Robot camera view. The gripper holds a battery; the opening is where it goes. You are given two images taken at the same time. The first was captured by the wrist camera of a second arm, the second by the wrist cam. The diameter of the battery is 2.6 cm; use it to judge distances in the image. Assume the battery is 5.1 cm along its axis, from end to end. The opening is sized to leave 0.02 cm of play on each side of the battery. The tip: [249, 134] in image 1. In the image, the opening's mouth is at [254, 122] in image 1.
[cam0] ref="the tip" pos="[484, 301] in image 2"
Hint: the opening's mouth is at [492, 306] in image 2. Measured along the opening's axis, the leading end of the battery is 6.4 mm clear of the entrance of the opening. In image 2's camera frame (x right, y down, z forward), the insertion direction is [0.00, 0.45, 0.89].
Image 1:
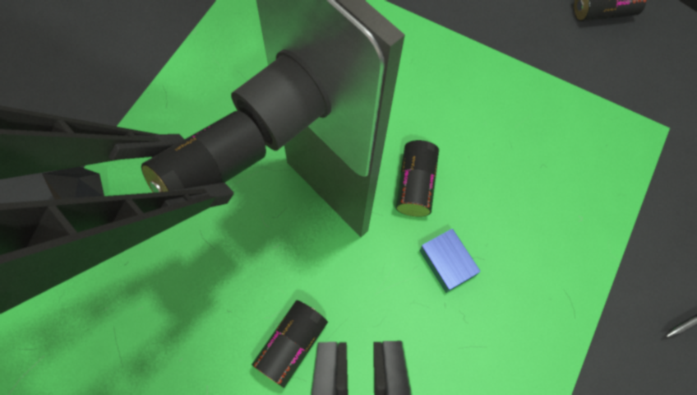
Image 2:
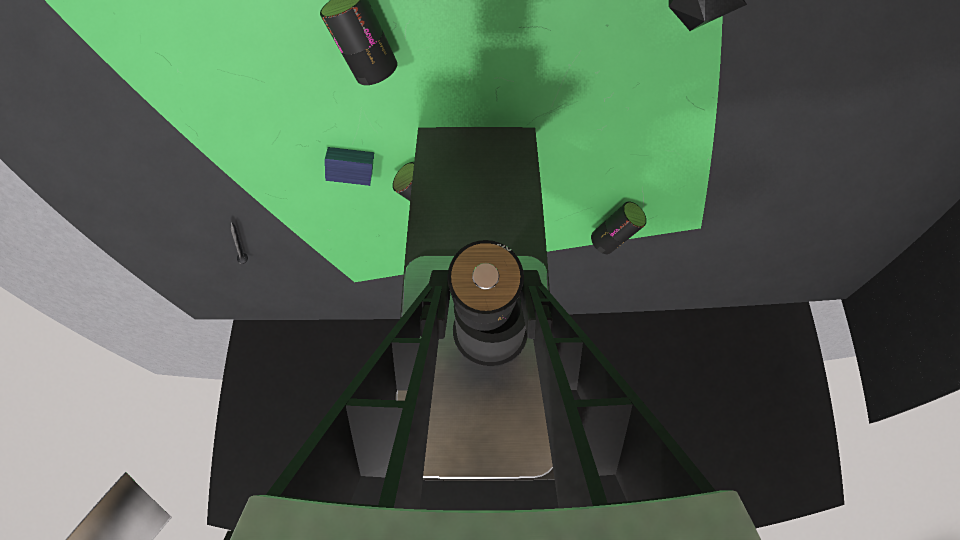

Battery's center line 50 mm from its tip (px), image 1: [158, 189]
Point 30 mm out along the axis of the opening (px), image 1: [205, 160]
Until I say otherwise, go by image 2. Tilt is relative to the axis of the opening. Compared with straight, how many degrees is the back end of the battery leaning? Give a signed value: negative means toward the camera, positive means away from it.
-14.0°
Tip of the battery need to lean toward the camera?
Yes
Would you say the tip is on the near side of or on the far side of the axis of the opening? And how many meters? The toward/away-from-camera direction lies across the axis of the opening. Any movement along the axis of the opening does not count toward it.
Near side, 0.0005 m
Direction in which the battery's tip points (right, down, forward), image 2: [0.00, 0.22, 0.97]
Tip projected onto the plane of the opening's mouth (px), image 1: [259, 126]
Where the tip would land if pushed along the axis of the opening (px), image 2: [484, 307]
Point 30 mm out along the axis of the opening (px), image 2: [493, 276]
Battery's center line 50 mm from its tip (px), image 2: [485, 276]
